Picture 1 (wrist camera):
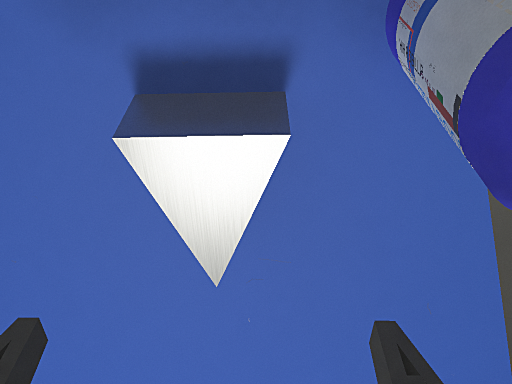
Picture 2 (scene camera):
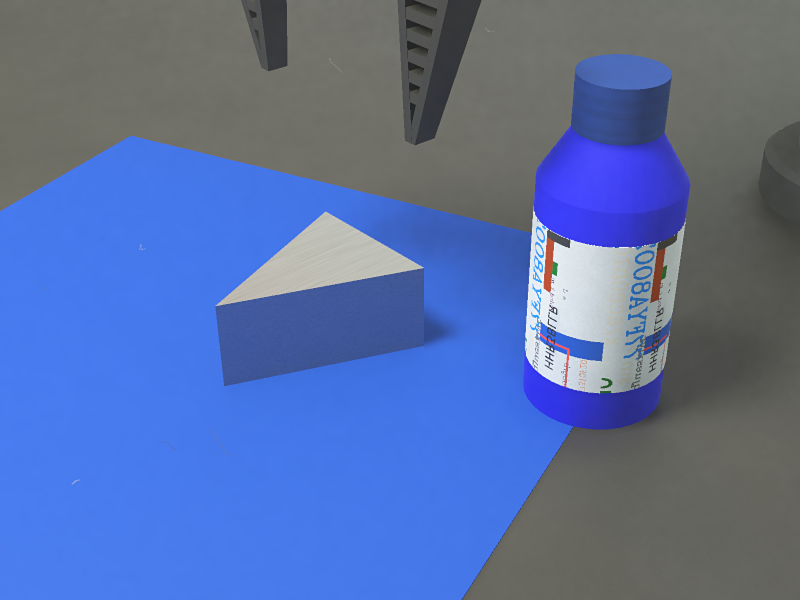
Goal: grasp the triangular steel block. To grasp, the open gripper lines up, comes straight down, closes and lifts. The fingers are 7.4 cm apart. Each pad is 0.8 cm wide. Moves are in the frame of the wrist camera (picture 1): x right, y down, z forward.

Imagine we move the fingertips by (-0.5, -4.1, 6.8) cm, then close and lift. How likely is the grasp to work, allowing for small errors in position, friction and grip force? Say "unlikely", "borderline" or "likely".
likely

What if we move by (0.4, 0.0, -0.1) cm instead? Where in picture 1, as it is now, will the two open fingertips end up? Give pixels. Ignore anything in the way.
(59, 330) and (390, 333)

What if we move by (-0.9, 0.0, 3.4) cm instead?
(67, 294) and (313, 296)

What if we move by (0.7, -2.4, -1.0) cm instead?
(56, 223) and (418, 227)
